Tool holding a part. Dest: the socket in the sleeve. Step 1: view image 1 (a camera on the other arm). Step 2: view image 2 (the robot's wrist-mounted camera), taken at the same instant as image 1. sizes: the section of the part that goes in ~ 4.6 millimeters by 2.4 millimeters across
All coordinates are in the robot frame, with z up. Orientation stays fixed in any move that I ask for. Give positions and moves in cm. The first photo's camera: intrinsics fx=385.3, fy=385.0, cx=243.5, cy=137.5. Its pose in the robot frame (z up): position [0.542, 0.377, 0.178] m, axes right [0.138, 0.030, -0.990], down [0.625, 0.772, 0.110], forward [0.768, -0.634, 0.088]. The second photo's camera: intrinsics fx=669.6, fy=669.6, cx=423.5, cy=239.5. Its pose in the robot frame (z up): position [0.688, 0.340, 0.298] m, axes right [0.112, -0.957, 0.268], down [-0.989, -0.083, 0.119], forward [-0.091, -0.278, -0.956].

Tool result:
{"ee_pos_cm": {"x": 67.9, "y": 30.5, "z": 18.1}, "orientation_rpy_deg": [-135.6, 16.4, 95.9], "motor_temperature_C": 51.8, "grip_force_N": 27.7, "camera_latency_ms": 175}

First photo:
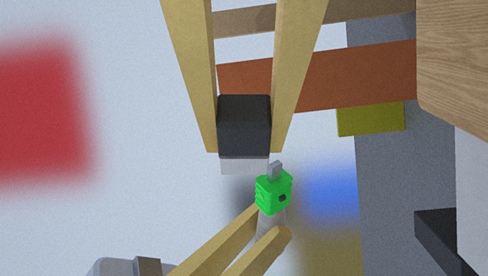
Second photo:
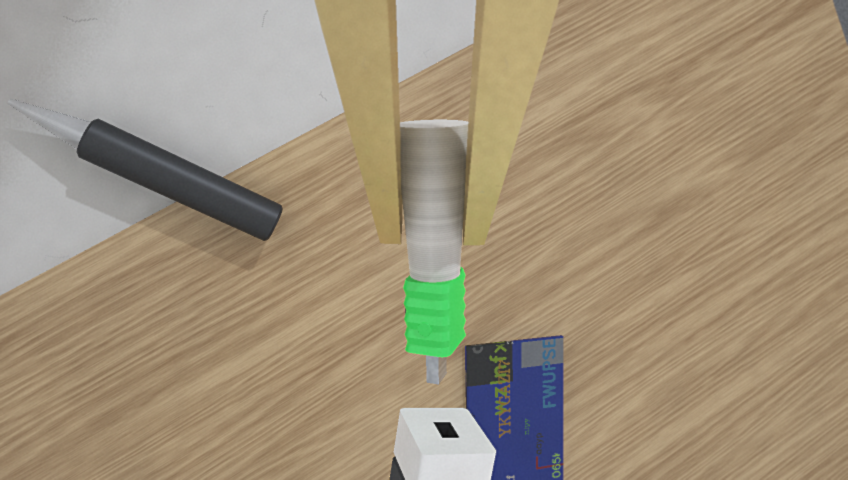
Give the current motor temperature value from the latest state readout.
51.8 C
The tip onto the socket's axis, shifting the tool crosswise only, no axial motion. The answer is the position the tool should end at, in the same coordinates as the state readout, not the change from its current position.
{"x": 67.8, "y": 30.6, "z": 19.2}
